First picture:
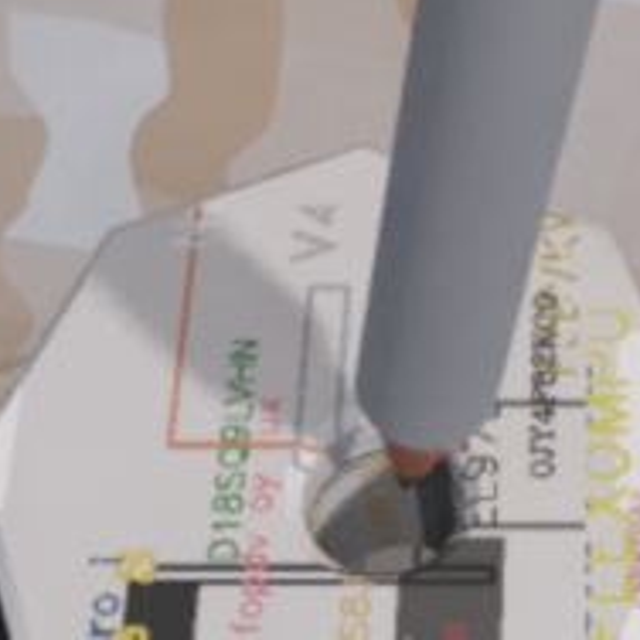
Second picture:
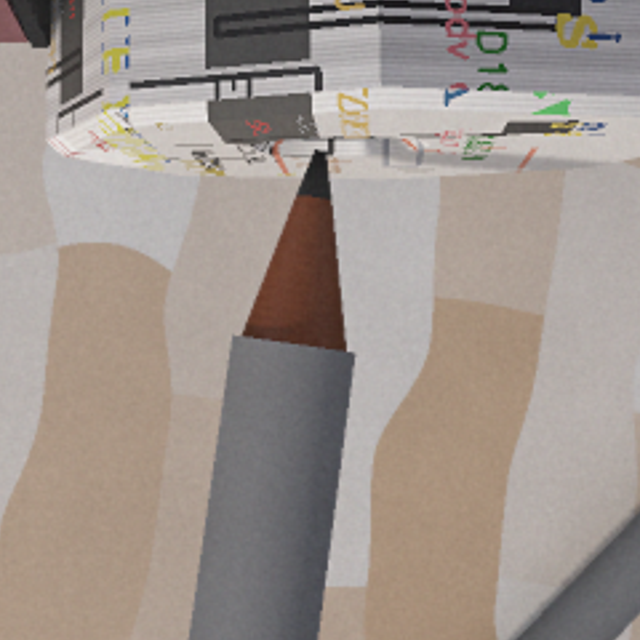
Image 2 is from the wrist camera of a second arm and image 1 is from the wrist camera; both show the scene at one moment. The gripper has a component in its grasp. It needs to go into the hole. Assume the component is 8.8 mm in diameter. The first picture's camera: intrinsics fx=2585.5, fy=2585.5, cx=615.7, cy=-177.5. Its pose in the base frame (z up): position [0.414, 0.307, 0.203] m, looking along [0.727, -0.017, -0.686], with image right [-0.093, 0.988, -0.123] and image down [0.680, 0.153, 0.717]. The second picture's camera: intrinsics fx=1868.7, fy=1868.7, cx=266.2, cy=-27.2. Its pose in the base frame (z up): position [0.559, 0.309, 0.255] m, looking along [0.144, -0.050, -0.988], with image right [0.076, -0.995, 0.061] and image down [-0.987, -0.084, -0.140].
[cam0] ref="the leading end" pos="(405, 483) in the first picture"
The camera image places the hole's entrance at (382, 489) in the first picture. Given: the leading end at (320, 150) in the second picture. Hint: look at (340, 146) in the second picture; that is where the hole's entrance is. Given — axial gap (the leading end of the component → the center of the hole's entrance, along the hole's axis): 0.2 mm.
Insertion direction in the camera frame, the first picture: [0.00, 0.64, 0.76]
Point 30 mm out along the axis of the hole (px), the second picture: (350, 585)
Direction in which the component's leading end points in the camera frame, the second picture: [0.14, -0.97, 0.19]
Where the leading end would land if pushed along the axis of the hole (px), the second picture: (320, 147)
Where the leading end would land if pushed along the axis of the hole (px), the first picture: (405, 485)
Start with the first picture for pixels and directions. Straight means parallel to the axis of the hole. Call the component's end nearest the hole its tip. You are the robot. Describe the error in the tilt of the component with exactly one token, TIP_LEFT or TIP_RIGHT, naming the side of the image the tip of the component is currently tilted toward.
TIP_LEFT
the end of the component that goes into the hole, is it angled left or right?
left
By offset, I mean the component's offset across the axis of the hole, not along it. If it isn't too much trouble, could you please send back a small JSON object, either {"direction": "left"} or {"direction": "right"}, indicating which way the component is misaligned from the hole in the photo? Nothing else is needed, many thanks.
{"direction": "right"}
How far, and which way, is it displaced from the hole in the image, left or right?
1.5 mm right
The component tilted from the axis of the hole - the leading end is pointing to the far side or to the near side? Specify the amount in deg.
Far side, 2°
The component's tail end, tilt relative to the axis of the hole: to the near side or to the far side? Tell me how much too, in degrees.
Near side, 2°
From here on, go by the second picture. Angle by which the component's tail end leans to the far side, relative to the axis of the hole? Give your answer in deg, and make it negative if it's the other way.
0
